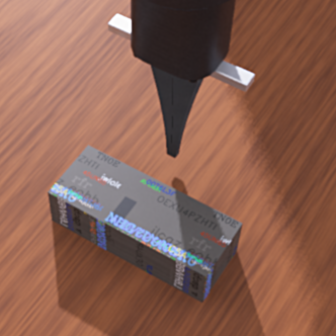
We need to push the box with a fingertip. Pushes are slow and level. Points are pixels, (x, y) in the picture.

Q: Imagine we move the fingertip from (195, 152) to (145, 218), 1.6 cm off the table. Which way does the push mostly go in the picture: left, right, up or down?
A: down

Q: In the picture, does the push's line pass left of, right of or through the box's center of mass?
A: Through it

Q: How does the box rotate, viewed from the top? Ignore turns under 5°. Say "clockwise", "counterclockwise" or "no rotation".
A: no rotation
